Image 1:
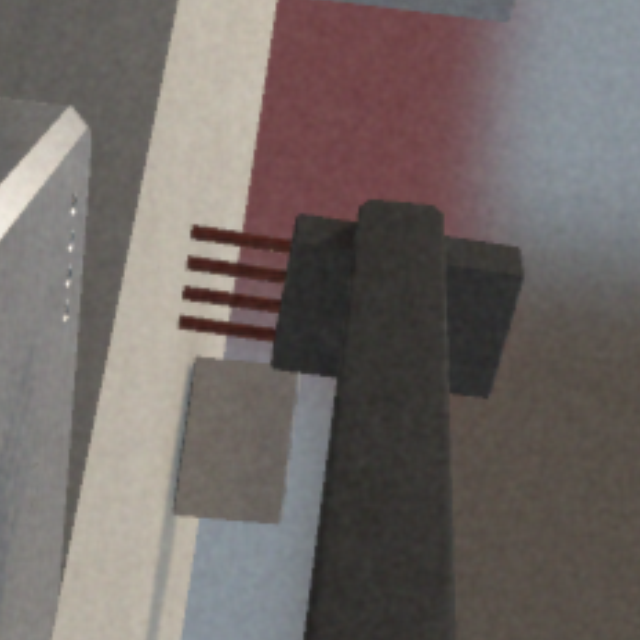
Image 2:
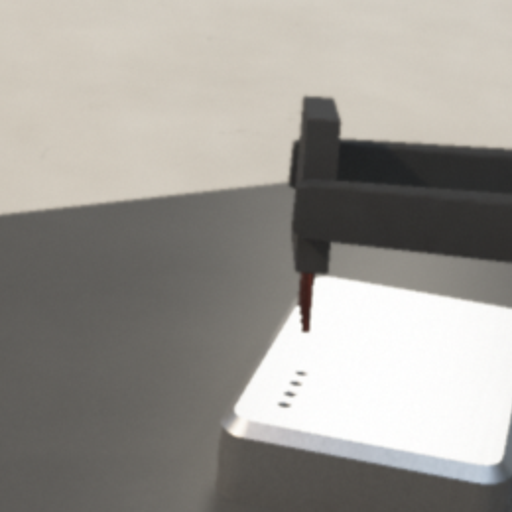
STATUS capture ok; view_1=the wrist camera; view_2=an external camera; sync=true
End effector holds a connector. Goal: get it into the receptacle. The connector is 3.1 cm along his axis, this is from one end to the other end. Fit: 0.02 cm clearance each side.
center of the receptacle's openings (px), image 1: (70, 257)
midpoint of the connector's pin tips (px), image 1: (184, 277)
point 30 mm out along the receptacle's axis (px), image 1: (394, 291)
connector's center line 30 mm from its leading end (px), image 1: (500, 323)
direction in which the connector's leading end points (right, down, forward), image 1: [-0.98, -0.16, -0.14]
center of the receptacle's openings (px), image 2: (293, 388)
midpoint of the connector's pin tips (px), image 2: (303, 318)
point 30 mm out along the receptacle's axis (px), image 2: (314, 189)
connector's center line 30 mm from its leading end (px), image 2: (321, 111)
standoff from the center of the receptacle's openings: 10.5 mm
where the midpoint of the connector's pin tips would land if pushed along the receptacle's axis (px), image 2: (296, 387)
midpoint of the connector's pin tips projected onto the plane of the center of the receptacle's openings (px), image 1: (69, 265)
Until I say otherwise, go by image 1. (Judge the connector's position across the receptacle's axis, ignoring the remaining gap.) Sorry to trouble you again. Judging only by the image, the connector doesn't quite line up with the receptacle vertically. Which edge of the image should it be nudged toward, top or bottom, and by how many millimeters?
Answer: Top, 0.8 mm
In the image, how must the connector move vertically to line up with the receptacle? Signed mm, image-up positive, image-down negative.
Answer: +0.8 mm
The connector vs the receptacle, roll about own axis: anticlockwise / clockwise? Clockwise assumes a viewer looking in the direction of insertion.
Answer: anticlockwise
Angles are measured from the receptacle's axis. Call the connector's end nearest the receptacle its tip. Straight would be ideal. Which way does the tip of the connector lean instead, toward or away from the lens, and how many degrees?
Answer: Toward the lens, 3°
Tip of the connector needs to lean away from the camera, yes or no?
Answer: Yes
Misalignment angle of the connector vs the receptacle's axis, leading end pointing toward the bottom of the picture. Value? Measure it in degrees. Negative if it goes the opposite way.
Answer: -2
